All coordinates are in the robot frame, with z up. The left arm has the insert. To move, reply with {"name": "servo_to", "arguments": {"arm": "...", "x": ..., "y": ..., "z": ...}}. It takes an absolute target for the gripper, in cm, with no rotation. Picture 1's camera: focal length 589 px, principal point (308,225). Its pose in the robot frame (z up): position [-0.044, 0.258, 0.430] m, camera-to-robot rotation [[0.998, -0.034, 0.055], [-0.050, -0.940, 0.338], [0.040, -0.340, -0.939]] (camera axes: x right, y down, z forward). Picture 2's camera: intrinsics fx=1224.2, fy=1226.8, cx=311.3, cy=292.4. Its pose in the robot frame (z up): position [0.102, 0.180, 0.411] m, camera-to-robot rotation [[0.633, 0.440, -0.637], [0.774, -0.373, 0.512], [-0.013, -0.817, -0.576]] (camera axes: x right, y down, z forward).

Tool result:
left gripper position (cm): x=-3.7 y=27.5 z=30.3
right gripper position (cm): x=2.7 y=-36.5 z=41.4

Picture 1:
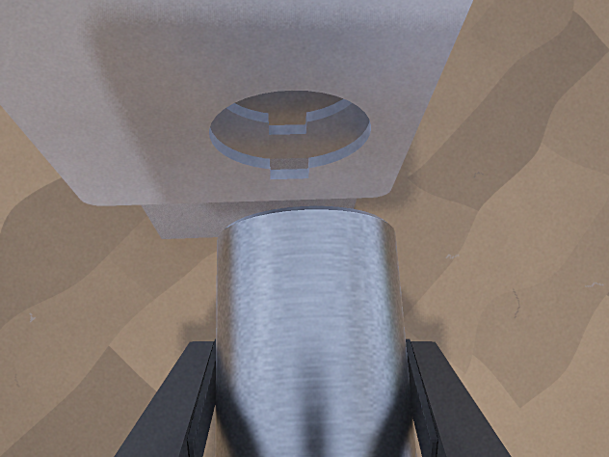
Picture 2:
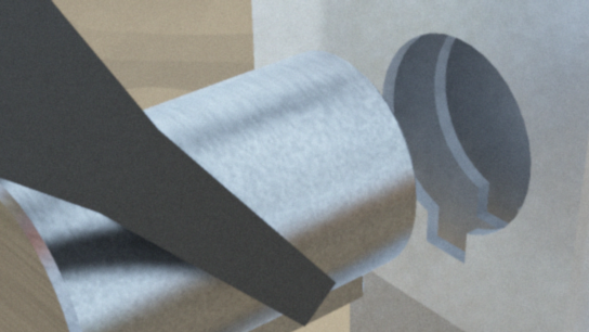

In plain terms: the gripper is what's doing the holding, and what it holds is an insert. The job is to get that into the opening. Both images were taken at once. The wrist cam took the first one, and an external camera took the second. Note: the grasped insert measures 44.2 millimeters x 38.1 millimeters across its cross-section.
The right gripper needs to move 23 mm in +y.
{"name": "servo_to", "arguments": {"arm": "right", "x": 2.7, "y": -34.2, "z": 41.4}}
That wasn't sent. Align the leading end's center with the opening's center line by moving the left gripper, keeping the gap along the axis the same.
{"name": "servo_to", "arguments": {"arm": "left", "x": -3.9, "y": 27.5, "z": 29.7}}
